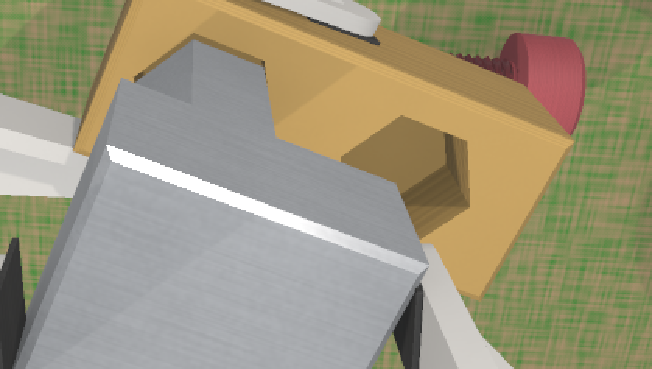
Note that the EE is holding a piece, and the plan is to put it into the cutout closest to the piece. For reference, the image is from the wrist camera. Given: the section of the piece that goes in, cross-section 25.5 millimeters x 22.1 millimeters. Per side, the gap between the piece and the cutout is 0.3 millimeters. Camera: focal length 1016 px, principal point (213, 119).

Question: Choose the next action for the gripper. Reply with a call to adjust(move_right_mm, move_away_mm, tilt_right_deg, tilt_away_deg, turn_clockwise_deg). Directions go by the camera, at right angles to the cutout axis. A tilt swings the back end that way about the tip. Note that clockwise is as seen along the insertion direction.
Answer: adjust(0.1, 0.1, 0, 0, 0)
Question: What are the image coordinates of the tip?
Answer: (203, 110)
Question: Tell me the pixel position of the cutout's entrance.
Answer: (203, 104)
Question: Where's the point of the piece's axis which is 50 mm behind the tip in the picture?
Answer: (204, 254)
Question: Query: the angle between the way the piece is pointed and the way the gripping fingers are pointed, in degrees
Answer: 1 deg
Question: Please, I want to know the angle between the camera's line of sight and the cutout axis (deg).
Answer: 21 deg
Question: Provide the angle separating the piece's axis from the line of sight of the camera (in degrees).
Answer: 21 deg
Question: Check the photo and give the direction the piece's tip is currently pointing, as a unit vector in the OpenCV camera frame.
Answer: [-0.01, -0.37, 0.93]
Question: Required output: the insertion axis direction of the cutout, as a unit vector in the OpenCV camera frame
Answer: [-0.02, -0.36, 0.93]
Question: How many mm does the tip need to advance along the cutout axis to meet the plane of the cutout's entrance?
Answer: 3.3 mm
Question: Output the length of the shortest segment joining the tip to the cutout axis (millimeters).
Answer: 0.2 mm
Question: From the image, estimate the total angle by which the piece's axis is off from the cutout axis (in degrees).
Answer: 0 deg
